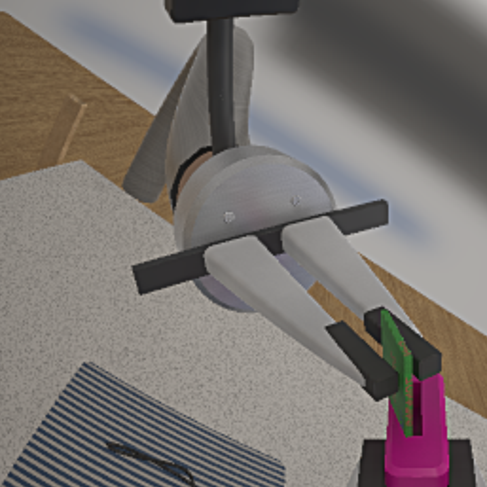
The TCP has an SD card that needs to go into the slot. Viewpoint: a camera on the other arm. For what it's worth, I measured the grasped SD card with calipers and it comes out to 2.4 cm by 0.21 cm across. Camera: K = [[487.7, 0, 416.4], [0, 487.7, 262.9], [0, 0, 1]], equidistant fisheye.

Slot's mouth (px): (415, 406)
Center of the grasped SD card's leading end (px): (397, 411)
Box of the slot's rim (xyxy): [408, 380, 421, 434]
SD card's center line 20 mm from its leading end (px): (396, 363)
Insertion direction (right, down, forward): [0.00, 0.89, 0.46]

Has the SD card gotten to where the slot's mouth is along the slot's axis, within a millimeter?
Yes
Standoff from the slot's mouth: 0 mm
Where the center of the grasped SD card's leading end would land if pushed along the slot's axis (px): (397, 411)
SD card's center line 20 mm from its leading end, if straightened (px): (396, 363)

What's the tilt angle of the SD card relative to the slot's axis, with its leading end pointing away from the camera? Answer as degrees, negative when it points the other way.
0

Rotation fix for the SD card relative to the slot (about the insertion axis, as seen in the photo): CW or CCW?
CW

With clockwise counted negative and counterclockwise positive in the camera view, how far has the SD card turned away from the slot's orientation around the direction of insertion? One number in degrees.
+19°

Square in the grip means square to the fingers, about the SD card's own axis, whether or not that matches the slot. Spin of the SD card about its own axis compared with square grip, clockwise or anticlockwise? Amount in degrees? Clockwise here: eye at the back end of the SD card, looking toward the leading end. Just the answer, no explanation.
17° clockwise

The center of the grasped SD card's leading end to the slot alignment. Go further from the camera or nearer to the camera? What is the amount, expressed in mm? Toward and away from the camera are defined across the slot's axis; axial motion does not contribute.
2 mm further

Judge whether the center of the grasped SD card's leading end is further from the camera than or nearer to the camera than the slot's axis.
Nearer
